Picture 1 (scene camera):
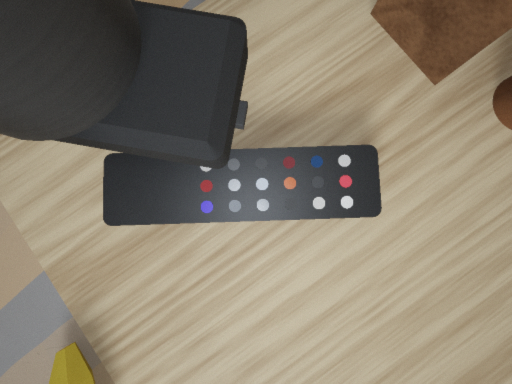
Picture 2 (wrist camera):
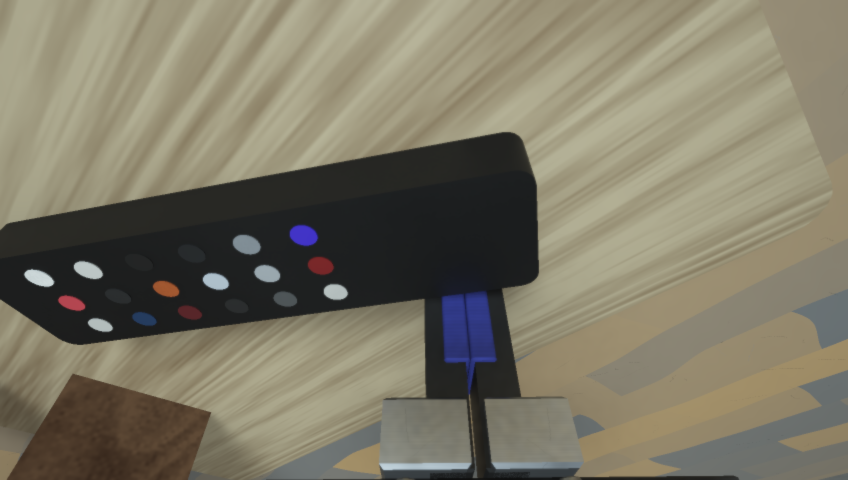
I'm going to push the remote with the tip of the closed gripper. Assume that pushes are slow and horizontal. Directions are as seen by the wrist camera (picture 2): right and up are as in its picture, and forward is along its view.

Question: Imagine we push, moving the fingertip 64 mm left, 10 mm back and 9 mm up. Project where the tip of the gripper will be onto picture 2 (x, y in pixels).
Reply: (262, 275)

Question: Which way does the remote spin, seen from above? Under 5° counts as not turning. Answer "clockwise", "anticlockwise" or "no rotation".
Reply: no rotation

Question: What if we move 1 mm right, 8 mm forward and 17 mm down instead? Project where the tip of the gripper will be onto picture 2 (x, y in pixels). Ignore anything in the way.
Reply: (461, 342)

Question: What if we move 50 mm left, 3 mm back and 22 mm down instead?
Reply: (310, 366)

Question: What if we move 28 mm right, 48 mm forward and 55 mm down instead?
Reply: (513, 405)
